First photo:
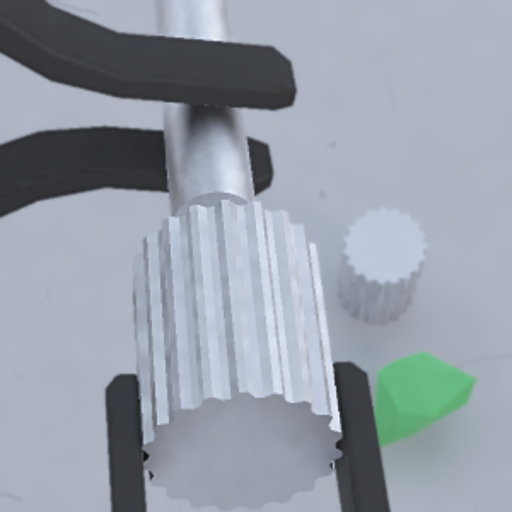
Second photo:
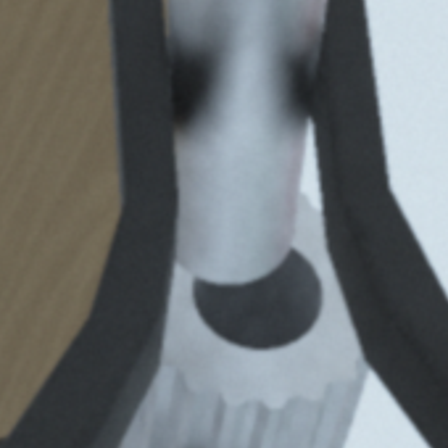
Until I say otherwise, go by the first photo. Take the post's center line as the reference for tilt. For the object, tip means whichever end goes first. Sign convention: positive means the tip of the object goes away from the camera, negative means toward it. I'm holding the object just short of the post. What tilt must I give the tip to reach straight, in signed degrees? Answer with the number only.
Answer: 3

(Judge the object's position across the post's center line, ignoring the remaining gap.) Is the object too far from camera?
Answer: No

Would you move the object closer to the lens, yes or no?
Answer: No
